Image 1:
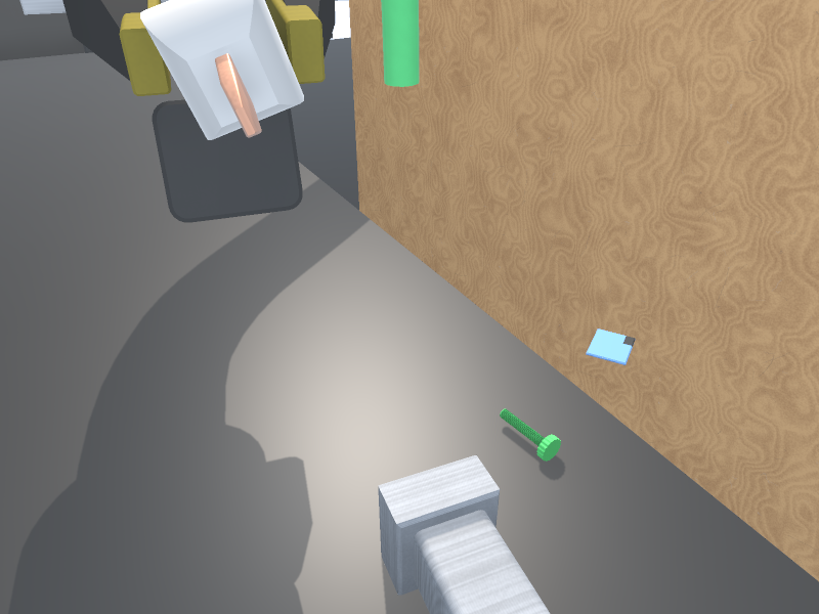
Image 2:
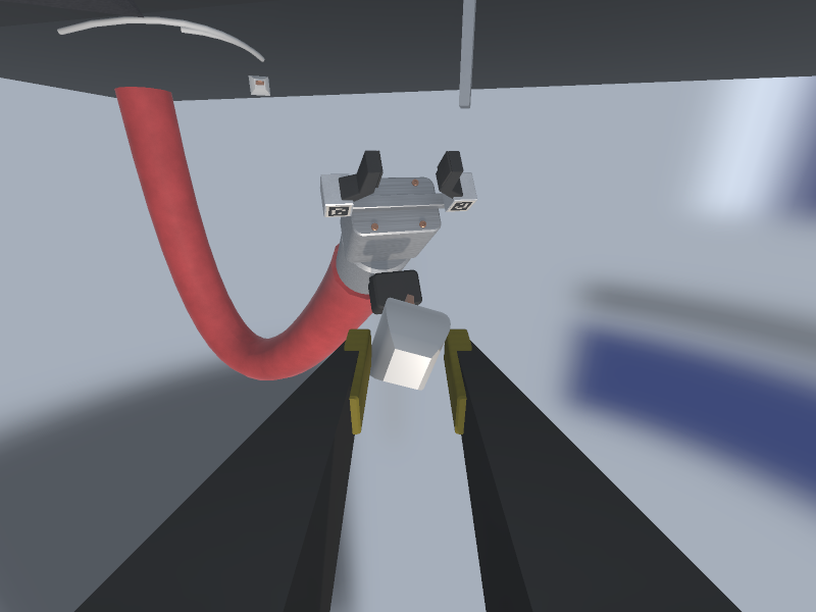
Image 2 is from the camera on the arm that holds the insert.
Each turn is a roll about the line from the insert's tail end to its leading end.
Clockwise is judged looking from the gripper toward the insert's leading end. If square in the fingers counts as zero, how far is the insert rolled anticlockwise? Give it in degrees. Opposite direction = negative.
-18
